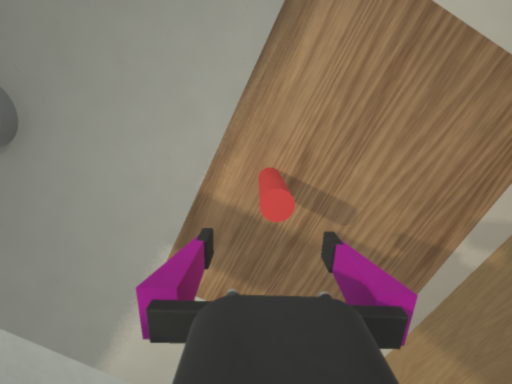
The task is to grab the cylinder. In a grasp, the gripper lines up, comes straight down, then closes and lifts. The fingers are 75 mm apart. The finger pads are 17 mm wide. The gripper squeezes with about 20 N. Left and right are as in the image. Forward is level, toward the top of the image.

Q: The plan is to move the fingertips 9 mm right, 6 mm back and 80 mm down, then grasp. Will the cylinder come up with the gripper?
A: No
